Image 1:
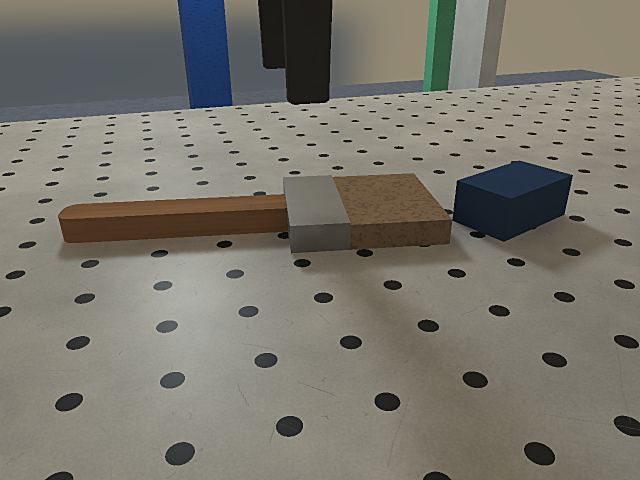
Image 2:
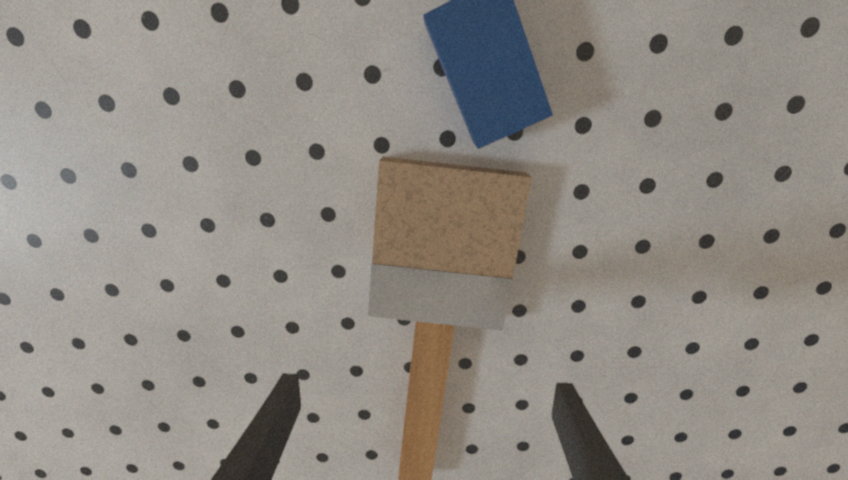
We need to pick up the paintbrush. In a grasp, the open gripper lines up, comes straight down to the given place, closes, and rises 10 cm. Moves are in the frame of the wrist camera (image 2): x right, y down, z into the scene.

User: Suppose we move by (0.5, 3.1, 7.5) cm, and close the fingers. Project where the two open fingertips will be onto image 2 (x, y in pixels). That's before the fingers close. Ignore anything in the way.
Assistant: (352, 397) and (517, 402)

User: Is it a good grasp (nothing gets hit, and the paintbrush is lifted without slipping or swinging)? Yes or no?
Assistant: Yes

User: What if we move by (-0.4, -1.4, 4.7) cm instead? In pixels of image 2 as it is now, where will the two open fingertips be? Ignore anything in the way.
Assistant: (321, 321) and (511, 327)

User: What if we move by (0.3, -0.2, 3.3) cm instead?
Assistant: (331, 356) and (536, 363)

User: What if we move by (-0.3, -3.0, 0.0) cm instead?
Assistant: (290, 299) and (543, 307)

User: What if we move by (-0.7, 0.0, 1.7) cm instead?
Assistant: (295, 374) and (521, 381)

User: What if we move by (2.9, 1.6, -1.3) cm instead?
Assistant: (380, 456) and (662, 467)

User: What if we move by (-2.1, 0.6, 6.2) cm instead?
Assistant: (295, 356) and (470, 362)

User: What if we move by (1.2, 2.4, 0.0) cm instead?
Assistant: (336, 461) and (590, 470)
